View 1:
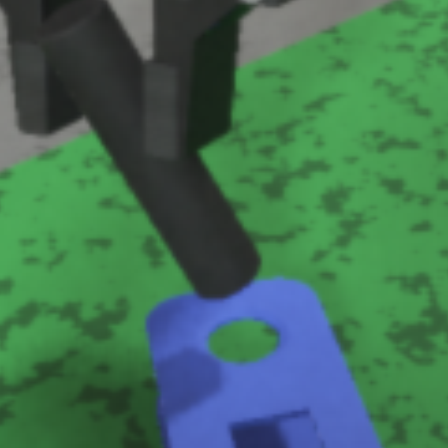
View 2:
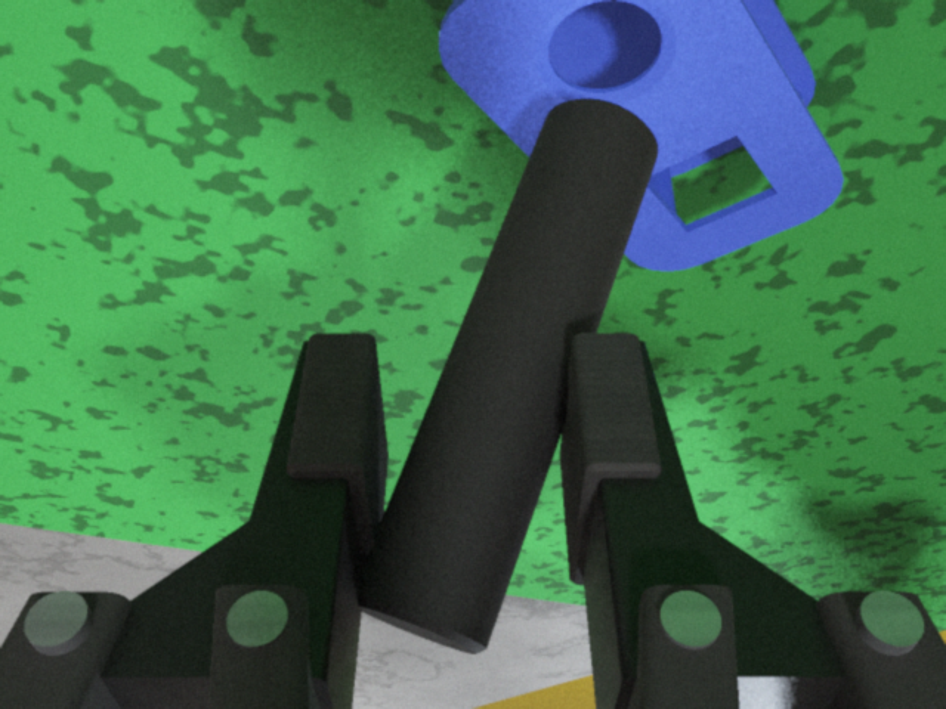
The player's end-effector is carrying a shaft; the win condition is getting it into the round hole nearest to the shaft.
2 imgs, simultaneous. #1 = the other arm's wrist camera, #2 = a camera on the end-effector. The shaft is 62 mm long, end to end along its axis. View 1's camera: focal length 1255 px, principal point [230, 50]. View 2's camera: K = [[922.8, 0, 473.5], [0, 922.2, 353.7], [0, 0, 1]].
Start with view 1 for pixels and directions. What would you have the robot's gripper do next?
Tilt the shaft's back end 23° to the right, pivoting on its tip. Move the shaft 1.5 mm to the right. Then push it straight in.
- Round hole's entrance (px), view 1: [243, 336]
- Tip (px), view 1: [230, 277]
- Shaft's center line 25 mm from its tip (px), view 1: [168, 177]
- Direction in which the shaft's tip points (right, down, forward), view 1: [0.45, 0.81, 0.38]
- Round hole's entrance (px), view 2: [605, 53]
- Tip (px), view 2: [602, 134]
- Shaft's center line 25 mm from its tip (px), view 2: [536, 309]
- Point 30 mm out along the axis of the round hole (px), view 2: [626, 231]
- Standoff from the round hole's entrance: 14.1 mm
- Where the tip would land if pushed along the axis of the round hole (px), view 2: [594, 57]
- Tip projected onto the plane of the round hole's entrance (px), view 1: [235, 336]
